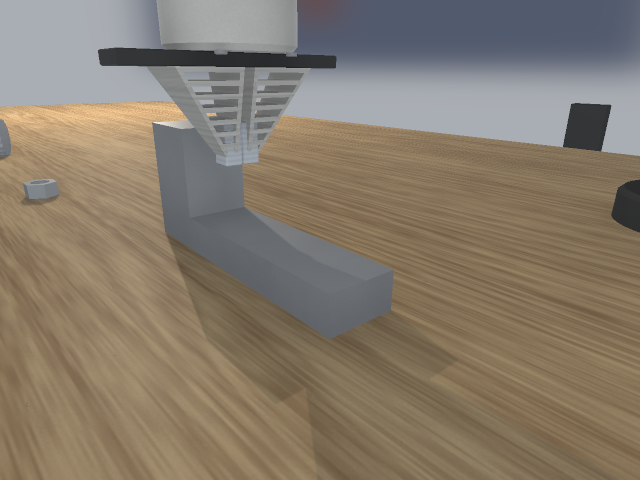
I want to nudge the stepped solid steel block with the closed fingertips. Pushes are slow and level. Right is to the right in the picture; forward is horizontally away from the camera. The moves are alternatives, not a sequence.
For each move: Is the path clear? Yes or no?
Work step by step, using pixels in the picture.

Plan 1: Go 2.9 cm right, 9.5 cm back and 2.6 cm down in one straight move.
Path of the gripper's tip: (237, 162) to (286, 309)
Height above the table: 4.5 cm to 1.9 cm
Nothing is in the way.
Answer: Yes

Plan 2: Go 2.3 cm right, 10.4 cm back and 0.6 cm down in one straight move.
Path of the gripper's tip: (237, 162) to (257, 258)
Height above the table: 4.5 cm to 3.9 cm
Nothing is in the way.
Answer: Yes

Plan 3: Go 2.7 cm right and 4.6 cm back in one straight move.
Path of the gripper's tip: (237, 162) to (286, 185)
Height above the table: 4.5 cm to 4.5 cm
Nothing is in the way.
Answer: Yes
